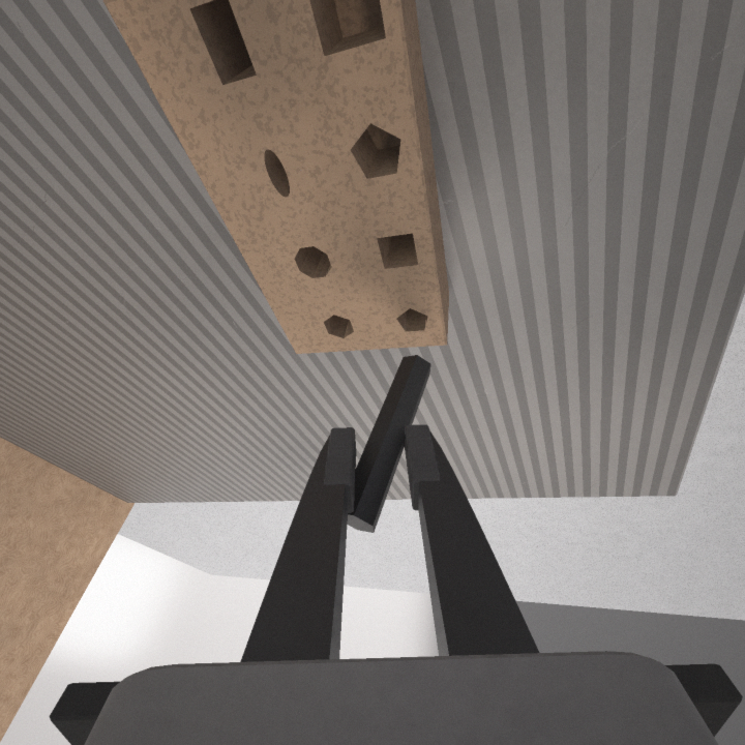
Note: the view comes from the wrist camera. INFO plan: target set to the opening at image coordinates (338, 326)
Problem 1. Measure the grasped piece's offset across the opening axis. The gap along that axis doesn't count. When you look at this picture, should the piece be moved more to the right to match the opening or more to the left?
left
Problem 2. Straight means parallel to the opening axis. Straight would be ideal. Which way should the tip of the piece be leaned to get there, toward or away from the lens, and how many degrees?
Away from the lens, 3°
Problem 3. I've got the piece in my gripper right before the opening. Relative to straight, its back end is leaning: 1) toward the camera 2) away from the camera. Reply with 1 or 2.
2
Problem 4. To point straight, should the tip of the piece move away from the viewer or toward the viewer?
away
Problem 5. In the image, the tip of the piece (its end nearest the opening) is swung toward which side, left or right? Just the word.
right
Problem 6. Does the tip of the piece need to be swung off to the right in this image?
No.
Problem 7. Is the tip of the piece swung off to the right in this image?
Yes.
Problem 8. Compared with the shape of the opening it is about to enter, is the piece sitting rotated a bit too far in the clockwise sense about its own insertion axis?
Yes
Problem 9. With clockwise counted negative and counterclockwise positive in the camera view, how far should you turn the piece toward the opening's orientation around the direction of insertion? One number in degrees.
+12°
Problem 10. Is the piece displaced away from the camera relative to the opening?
No
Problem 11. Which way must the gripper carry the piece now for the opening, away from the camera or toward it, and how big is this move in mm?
Away from the camera, 7 mm.
